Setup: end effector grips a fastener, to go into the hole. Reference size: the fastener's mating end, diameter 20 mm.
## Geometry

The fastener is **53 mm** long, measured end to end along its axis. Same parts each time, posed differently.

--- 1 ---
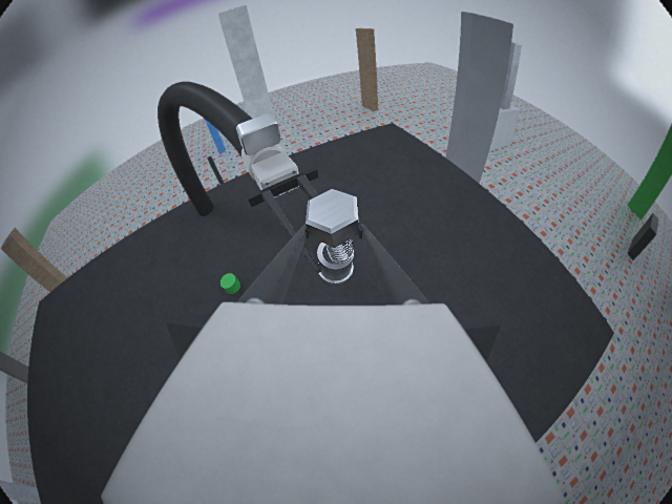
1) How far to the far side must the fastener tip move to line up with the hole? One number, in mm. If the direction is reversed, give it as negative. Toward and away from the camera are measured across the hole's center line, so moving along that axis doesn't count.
3

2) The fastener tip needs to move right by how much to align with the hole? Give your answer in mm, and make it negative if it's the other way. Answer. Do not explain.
-4

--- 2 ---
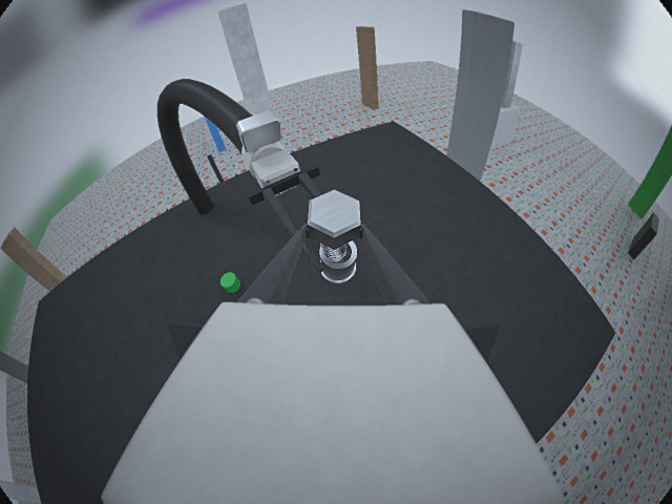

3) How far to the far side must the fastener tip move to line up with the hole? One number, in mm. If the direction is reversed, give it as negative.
0

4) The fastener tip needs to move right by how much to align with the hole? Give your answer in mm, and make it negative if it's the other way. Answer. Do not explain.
4

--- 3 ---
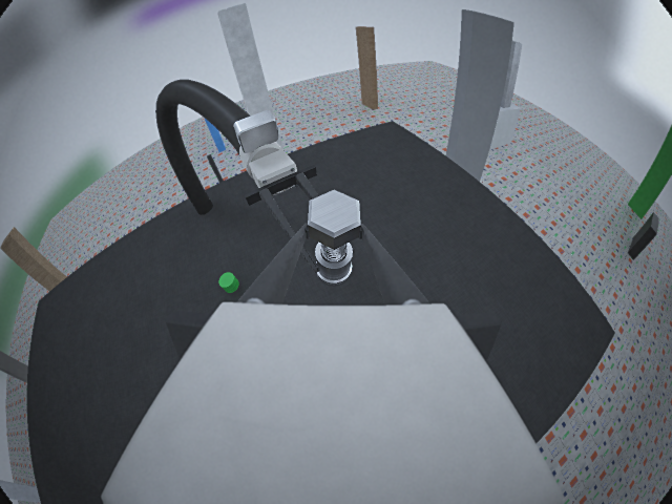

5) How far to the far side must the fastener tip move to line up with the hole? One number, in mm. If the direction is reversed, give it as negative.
0

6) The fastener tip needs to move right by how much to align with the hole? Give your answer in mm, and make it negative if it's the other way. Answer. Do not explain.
0

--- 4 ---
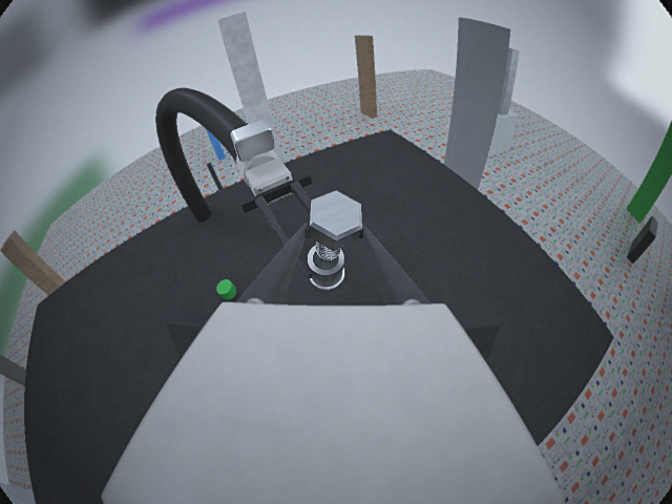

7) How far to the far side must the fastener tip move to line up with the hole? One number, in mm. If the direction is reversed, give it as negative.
-4

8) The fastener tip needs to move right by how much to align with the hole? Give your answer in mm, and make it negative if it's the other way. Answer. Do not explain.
-2

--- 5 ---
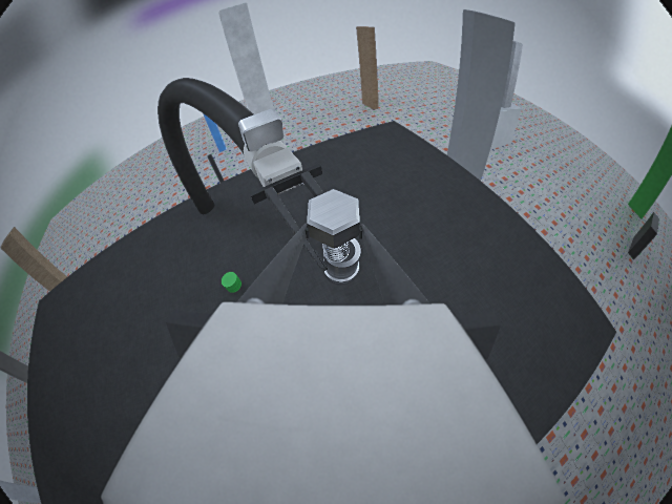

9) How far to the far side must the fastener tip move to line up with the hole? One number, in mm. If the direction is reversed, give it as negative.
2

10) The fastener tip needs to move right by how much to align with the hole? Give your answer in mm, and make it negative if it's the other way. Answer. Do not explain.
4

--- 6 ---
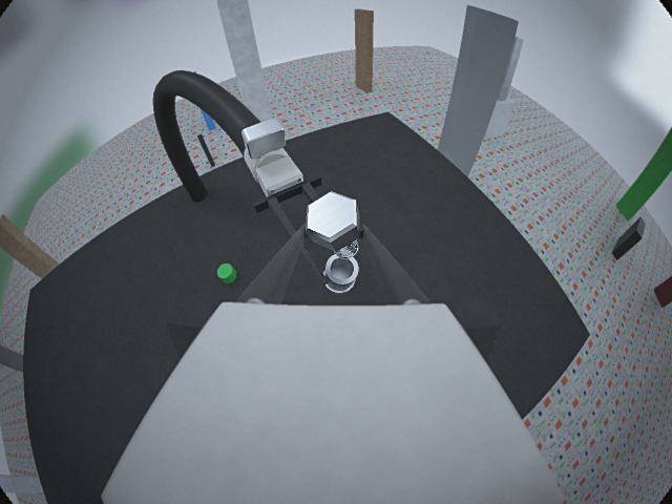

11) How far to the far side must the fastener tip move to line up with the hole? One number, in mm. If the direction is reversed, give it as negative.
-6

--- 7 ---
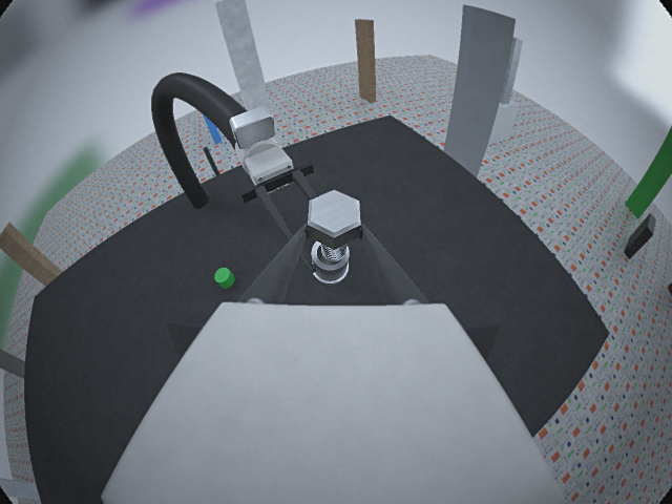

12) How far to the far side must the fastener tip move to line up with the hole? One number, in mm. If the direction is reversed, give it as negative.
-2

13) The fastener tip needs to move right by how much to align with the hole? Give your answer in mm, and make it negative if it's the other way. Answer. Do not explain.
-3
